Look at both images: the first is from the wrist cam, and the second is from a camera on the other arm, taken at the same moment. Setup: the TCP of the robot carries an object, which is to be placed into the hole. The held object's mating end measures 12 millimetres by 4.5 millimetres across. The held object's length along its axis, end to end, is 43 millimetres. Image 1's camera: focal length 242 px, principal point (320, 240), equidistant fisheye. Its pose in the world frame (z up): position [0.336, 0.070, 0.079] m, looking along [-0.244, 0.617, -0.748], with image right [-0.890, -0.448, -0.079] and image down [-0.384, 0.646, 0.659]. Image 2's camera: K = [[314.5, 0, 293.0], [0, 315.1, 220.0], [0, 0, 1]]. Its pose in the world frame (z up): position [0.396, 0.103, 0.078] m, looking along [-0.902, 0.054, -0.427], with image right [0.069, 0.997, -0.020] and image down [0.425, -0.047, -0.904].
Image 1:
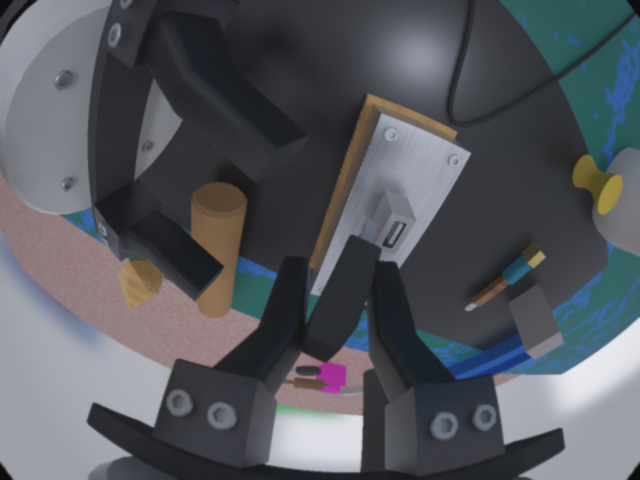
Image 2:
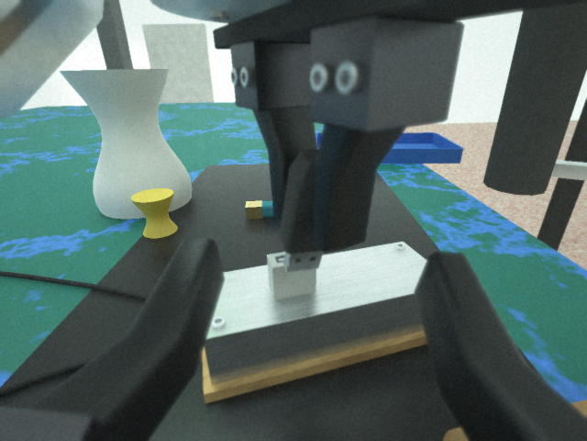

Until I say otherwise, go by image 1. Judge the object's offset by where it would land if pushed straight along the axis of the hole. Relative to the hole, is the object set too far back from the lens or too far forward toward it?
Too far forward toward the lens, 4.7 mm.
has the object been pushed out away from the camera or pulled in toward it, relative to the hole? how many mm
pulled in toward the camera, 4.7 mm
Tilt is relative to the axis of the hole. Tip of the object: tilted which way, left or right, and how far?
17° to the right
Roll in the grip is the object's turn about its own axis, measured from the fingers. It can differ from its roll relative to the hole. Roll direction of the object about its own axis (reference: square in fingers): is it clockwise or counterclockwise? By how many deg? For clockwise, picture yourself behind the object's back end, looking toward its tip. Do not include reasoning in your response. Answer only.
clockwise, 14°
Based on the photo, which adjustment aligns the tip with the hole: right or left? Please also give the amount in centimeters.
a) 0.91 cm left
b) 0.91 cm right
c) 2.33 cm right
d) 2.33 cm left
b
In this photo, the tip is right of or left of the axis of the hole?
left
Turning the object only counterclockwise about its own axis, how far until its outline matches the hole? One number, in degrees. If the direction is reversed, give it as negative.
0
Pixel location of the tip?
(367, 234)
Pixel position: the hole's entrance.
(393, 235)
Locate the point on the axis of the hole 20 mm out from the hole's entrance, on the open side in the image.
(403, 279)
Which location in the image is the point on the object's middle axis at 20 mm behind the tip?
(349, 277)
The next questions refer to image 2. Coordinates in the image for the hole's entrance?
(291, 257)
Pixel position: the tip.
(301, 265)
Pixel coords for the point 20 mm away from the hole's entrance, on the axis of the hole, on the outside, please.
(290, 209)
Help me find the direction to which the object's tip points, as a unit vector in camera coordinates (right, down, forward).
[-0.14, 0.75, 0.64]
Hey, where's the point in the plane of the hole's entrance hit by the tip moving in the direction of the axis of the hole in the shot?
(301, 271)
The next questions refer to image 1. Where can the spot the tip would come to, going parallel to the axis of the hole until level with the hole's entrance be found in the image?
(366, 229)
